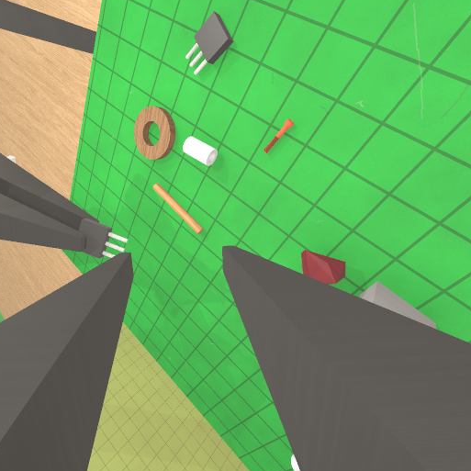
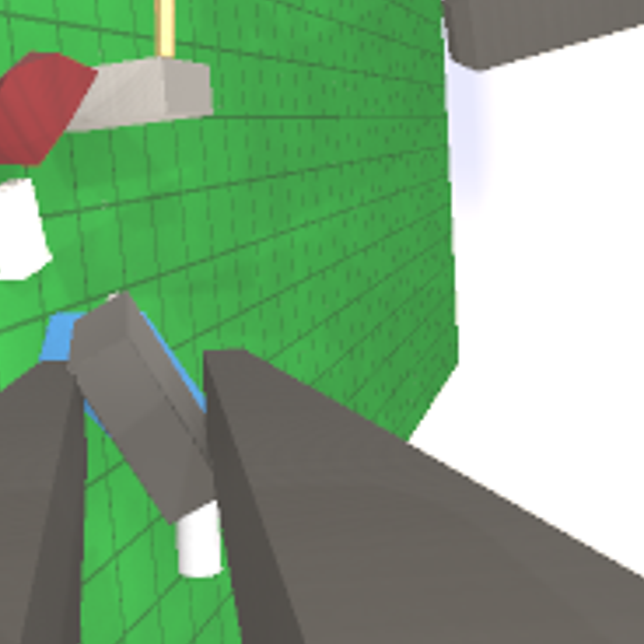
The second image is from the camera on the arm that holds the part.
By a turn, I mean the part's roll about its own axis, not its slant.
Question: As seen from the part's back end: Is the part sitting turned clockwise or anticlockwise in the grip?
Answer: anticlockwise
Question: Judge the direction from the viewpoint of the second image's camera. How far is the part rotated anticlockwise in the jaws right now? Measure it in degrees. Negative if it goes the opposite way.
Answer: 27
